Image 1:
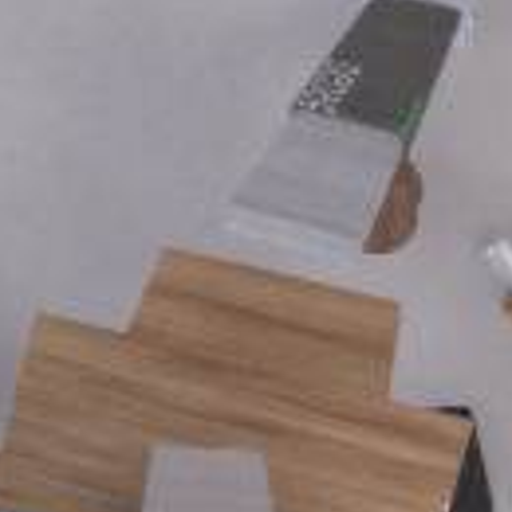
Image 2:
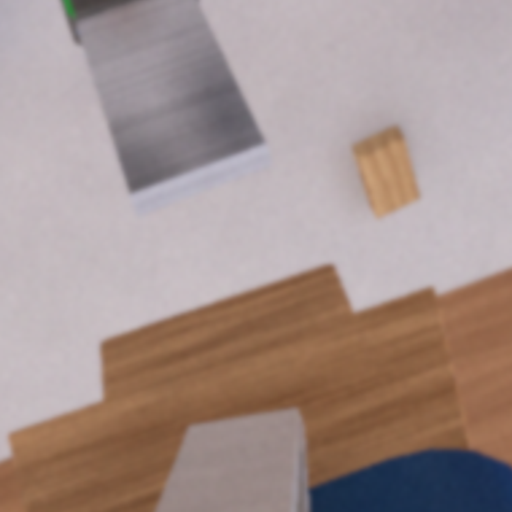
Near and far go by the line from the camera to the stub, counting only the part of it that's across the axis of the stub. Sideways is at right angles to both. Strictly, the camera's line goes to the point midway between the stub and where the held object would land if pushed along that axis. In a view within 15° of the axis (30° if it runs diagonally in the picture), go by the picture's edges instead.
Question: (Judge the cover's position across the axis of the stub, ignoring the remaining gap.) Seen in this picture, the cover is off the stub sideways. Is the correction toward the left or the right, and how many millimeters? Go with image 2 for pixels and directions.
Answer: Toward the right, 4.0 mm

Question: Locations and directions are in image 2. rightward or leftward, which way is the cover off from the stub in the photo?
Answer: leftward

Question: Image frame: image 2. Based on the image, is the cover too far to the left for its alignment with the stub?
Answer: Yes

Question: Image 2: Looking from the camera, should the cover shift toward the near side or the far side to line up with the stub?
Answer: Near side

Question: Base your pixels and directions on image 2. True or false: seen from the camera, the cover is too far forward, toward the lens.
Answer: False

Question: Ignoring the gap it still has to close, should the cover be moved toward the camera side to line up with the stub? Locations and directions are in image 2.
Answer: Yes

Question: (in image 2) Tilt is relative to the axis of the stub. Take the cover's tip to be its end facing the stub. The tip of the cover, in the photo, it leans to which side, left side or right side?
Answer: right

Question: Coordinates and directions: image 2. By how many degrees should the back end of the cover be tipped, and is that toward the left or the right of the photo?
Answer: 4°, toward the right.

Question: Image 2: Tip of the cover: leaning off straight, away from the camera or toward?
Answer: Away
